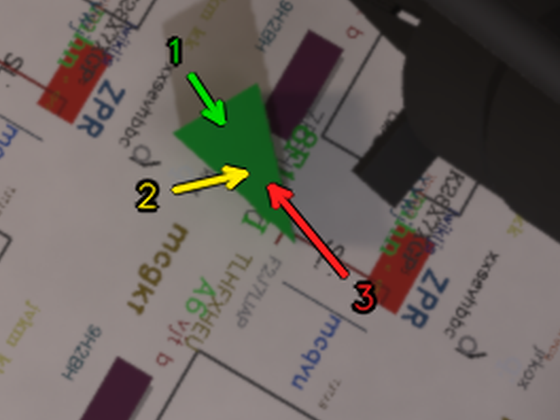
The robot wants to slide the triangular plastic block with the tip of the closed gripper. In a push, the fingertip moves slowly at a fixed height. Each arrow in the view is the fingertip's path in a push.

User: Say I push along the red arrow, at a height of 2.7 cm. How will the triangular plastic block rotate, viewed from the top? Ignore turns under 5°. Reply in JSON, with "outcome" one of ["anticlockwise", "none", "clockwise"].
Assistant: {"outcome": "clockwise"}
